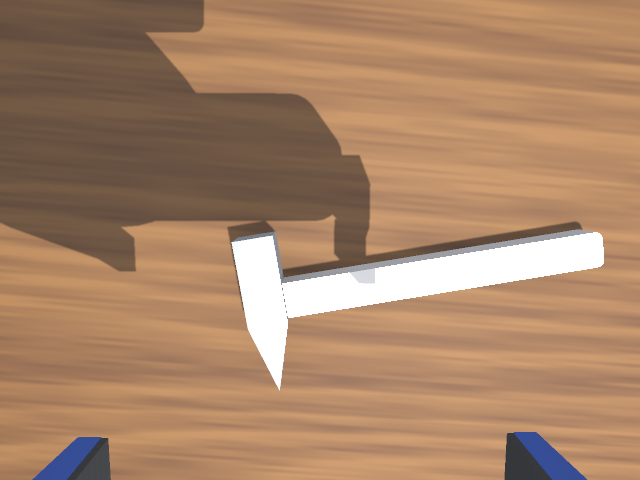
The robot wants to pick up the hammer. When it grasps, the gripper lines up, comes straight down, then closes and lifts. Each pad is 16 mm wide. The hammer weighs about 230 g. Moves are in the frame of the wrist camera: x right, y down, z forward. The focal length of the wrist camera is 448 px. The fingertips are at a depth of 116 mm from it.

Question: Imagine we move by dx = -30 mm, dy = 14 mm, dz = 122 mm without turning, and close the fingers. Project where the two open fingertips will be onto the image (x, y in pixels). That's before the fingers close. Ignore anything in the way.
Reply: (161, 376) and (354, 374)

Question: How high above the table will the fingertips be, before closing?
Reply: 10 mm

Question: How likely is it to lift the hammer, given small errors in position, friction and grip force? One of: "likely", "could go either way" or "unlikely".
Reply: likely

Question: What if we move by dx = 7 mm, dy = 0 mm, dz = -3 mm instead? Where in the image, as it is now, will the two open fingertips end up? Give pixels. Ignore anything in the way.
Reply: (133, 472) and (537, 467)

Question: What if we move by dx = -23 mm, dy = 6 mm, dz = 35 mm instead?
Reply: (92, 432) and (395, 429)
